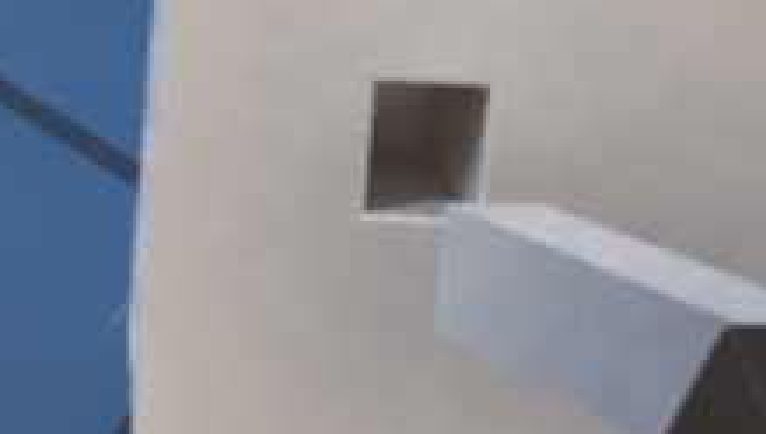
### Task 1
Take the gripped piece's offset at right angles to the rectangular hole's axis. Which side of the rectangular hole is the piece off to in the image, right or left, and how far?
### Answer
Right, 2.4 mm

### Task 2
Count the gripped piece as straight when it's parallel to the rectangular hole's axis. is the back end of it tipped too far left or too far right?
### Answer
right

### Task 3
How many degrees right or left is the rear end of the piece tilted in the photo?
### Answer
18° right.

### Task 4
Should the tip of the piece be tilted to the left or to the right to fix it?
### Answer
The tip should be tilted to the right.

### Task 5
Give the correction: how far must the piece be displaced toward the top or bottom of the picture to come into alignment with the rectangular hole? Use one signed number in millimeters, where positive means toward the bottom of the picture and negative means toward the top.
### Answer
-4.9 mm

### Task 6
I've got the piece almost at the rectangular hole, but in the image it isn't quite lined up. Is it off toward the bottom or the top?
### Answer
bottom
